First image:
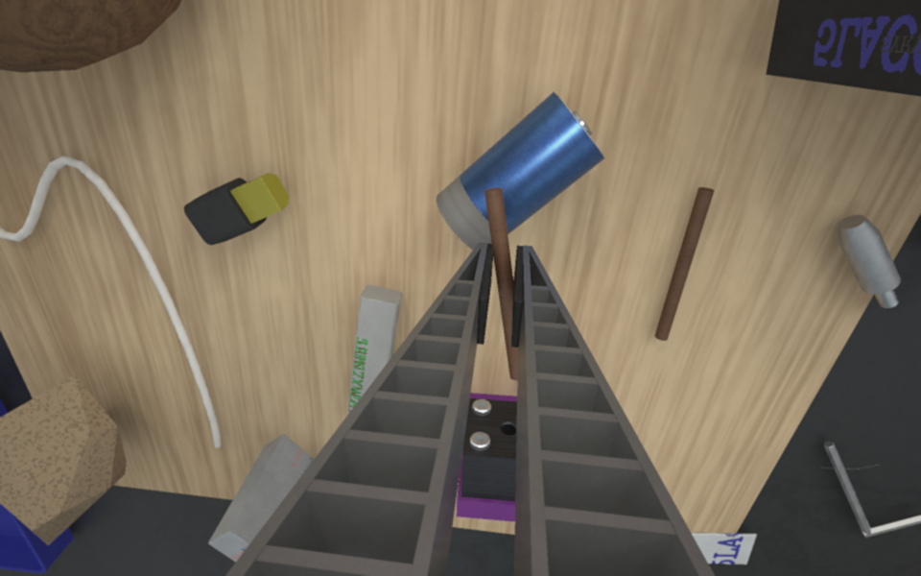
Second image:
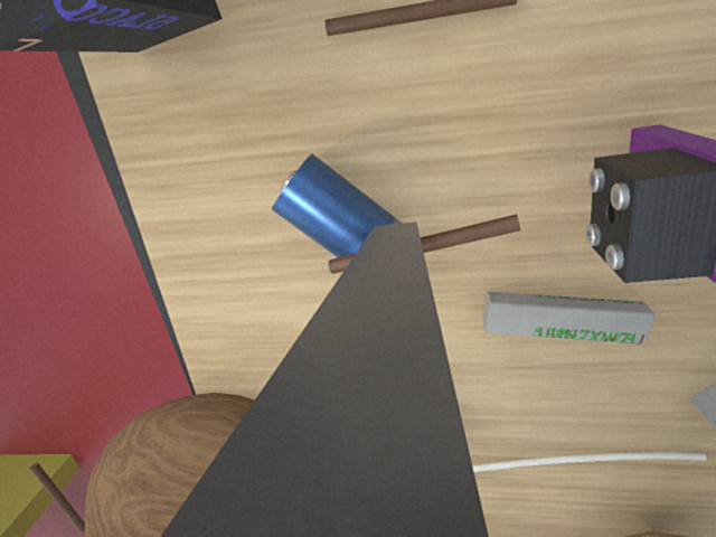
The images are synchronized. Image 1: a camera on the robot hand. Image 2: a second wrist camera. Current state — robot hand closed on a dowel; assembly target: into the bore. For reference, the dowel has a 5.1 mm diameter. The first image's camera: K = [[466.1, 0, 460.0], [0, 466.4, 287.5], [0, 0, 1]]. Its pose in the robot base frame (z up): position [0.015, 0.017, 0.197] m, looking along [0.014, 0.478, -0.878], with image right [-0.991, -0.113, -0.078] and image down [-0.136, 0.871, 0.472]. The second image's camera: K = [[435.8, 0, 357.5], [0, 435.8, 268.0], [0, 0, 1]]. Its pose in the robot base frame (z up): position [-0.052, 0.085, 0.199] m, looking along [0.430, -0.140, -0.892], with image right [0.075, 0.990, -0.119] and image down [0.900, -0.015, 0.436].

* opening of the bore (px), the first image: (508, 428)
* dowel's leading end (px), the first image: (517, 376)
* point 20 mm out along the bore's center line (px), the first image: (513, 385)
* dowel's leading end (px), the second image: (519, 222)
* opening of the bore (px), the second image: (609, 213)
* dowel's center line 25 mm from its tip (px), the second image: (435, 242)
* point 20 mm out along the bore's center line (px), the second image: (536, 221)
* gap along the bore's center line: 25 mm
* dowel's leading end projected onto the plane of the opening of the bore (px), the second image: (612, 212)
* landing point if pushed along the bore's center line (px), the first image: (511, 432)
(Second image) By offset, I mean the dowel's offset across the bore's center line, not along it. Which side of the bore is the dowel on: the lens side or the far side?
the lens side
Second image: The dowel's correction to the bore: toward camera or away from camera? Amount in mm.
Away from camera, 2 mm.
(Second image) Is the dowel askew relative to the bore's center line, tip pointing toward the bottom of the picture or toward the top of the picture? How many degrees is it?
up, 8 degrees
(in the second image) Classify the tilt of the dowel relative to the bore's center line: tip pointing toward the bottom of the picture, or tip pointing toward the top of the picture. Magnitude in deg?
up, 8 degrees
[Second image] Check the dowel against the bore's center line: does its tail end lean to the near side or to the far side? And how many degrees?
far side, 11 degrees
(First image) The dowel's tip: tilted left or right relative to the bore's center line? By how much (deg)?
right, 12 degrees
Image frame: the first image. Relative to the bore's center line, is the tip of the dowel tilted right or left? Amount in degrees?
right, 12 degrees
